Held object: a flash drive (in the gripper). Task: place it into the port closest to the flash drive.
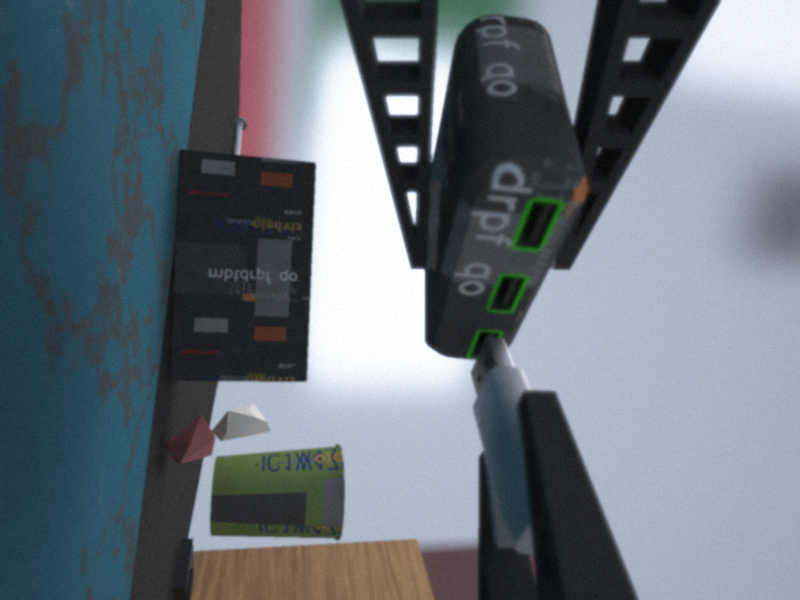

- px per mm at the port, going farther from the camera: 2.1
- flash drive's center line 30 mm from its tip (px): (518, 454)

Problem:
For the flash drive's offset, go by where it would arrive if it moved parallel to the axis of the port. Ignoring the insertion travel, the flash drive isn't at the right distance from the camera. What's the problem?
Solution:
It's too close to the camera.

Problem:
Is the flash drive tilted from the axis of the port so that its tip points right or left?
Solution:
left
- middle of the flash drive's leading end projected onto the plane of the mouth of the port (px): (485, 341)
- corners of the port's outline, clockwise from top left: (480, 331), (500, 332), (488, 358), (469, 357)

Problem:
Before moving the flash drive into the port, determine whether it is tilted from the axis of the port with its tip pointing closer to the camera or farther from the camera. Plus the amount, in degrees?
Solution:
farther, 18°

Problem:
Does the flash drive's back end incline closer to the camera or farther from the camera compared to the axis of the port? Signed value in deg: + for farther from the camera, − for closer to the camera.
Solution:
-18
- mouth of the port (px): (484, 345)

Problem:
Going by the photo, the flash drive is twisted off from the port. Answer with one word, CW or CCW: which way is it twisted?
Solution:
CW

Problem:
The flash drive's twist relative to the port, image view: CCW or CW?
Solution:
CW
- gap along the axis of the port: 4.0 mm
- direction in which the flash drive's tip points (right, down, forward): [-0.09, -0.57, 0.82]

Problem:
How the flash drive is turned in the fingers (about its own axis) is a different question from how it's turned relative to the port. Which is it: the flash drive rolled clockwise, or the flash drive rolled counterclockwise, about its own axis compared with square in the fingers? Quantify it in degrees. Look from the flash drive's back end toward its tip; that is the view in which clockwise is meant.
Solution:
clockwise, 9°

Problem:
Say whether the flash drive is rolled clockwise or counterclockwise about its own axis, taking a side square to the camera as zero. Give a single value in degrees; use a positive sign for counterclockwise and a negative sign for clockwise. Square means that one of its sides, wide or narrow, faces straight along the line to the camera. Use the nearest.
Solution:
-34
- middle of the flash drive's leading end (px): (486, 355)
